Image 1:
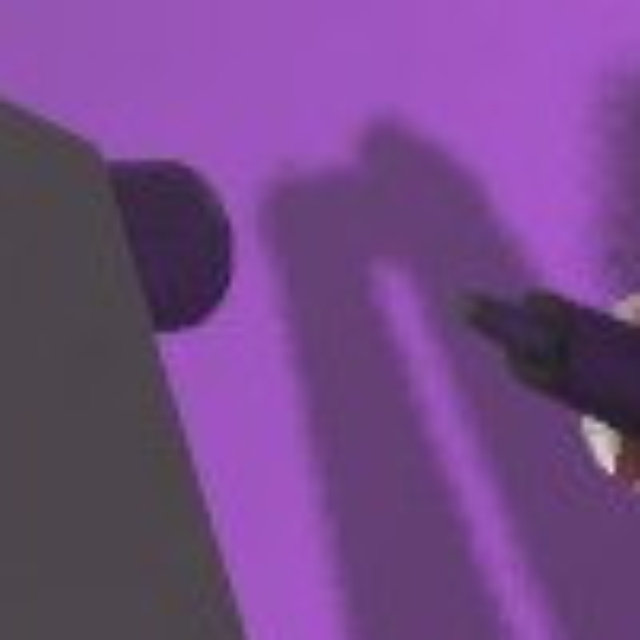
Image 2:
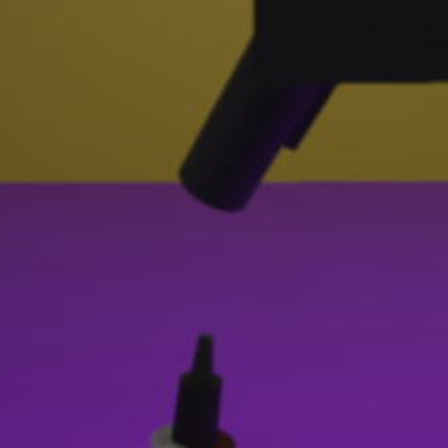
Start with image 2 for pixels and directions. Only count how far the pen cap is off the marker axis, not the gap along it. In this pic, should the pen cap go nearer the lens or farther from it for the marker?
Farther
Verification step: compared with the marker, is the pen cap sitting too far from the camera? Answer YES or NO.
NO
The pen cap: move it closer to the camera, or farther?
Farther
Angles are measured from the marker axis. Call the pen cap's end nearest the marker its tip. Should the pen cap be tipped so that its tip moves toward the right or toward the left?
Its tip should move toward the right.
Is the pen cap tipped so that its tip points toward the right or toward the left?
Its tip points toward the left.
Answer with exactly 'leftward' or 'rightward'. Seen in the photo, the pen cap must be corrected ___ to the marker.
rightward
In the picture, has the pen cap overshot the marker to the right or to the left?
It has overshot to the left.
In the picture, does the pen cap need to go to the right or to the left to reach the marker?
It needs to go to the right.
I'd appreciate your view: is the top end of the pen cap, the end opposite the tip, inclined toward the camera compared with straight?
Yes
